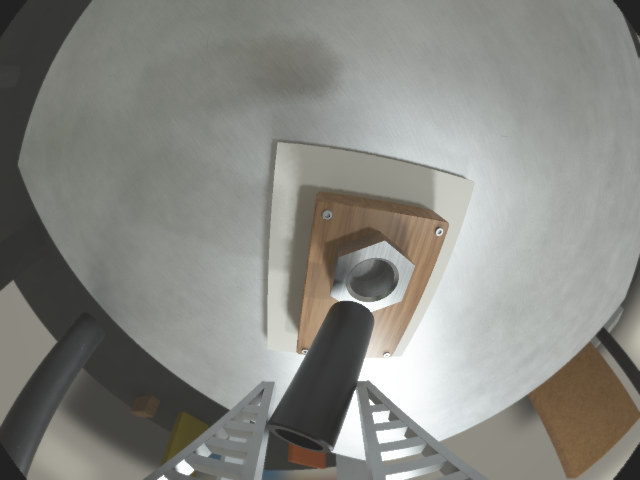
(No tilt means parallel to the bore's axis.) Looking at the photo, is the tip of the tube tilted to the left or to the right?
To the right.
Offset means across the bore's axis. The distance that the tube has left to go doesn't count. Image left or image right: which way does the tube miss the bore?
Image left
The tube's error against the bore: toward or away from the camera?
Away
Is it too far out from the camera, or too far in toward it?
Too far out from the camera, 8.3 mm.
